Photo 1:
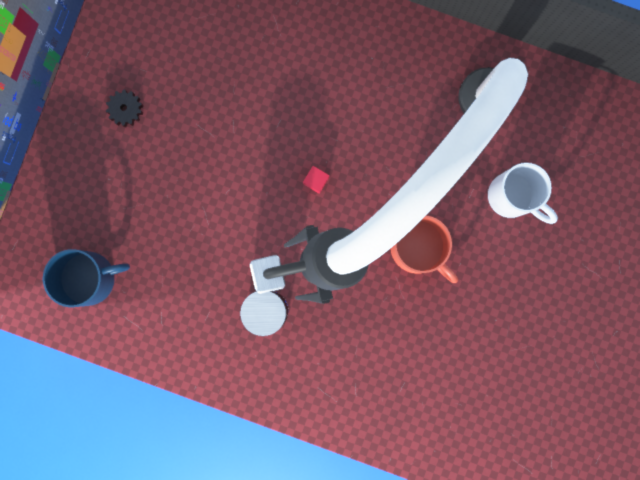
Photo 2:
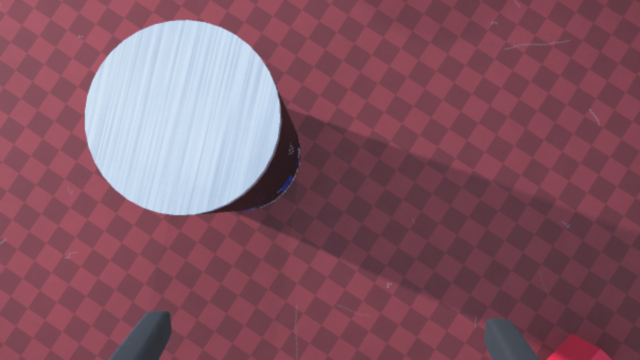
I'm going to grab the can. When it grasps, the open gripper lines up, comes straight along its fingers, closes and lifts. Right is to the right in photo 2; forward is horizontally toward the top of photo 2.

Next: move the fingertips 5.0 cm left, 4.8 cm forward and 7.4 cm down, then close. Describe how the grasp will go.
It's held firmly, and lifts cleanly.

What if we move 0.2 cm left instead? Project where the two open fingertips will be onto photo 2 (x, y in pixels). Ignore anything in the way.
(160, 323) and (474, 330)

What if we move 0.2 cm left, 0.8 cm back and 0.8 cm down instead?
(171, 347) and (466, 354)

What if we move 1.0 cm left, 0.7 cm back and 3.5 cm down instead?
(173, 318) and (412, 324)

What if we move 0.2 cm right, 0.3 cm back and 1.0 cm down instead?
(190, 325) and (479, 331)

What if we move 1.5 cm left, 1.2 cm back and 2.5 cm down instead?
(143, 344) and (399, 351)

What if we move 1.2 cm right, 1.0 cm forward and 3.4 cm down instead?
(250, 261) and (492, 266)
